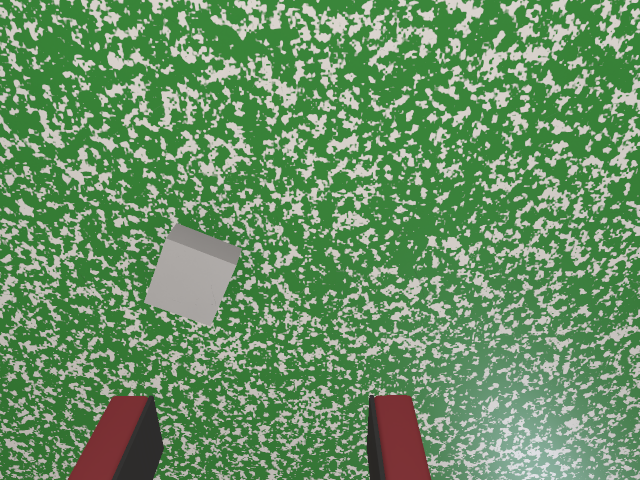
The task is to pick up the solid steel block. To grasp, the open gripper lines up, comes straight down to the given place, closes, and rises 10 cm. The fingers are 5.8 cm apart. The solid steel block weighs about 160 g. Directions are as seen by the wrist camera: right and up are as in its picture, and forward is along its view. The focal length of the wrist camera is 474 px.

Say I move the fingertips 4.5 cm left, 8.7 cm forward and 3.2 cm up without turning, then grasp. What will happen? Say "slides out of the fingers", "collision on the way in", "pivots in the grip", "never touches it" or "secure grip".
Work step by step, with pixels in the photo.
Open fingertips: (126, 279) and (252, 279)
Their height above the table: 1.4 cm
Way in: clear.
The fingers overlap it by 0.3 cm from their tips.
Width at the pads: 4.3 cm
Once gripped, the pads press on it head-on.
Weight: about 160 g
Center of mass: (193, 275), 0.1 cm horizontally from the middle of where it's gripped
The pads can hold that.
Answer: secure grip
